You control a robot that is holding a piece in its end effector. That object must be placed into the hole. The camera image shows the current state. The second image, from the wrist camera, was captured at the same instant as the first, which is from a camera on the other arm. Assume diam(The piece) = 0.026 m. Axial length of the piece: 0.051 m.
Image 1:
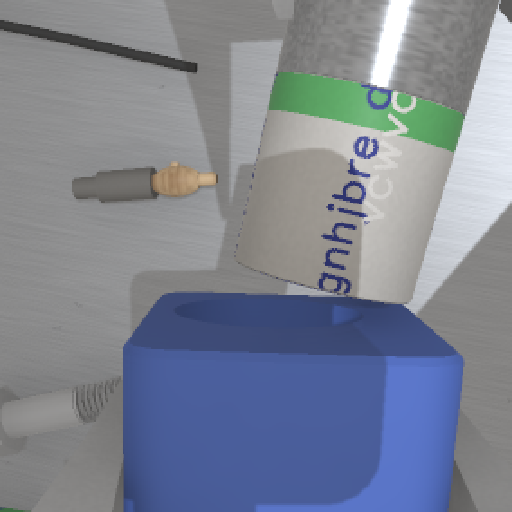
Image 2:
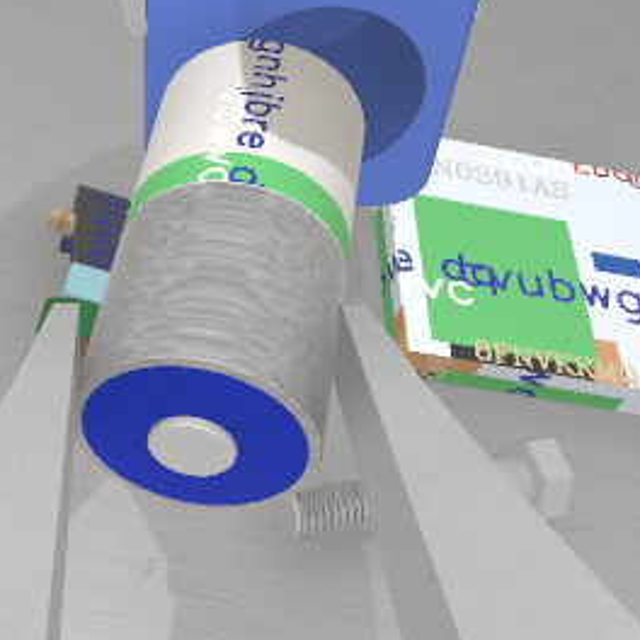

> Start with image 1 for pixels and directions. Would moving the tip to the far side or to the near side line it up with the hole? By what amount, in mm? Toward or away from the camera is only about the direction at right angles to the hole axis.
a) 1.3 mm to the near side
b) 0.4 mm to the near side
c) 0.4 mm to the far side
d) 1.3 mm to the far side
a
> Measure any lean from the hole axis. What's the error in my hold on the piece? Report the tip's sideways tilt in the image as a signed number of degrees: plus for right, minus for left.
-11.4°
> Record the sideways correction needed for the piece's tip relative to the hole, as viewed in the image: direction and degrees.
Right, 11.4°
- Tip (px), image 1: (321, 281)
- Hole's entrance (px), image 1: (268, 311)
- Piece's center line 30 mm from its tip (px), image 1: (378, 59)
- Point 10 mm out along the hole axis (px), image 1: (270, 240)
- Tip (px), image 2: (261, 125)
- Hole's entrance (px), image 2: (317, 97)
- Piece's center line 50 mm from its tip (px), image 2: (193, 441)
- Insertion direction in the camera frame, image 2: [0.02, -0.79, 0.61]
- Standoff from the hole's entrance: 4.5 mm
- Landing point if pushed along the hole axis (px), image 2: (258, 102)
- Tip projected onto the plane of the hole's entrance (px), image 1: (319, 312)
